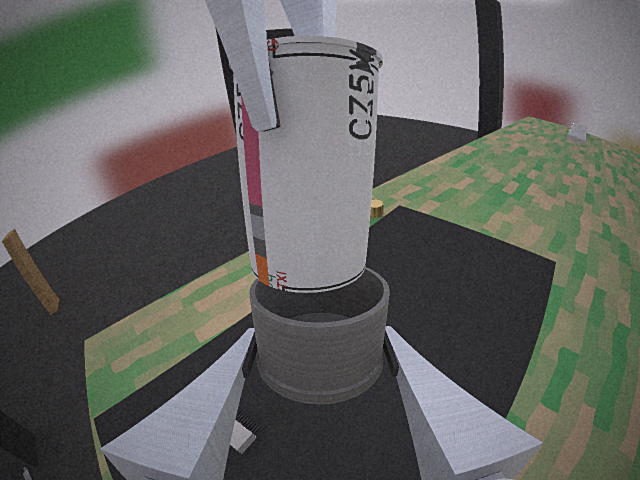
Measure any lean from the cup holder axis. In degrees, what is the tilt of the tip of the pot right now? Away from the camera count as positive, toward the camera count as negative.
+3°

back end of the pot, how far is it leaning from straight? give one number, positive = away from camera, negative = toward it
-3°

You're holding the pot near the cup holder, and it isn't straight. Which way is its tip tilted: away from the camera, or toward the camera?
away

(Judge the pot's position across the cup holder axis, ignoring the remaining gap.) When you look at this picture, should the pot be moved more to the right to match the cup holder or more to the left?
right

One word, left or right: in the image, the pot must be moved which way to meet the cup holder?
right

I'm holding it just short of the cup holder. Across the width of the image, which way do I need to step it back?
To the right.
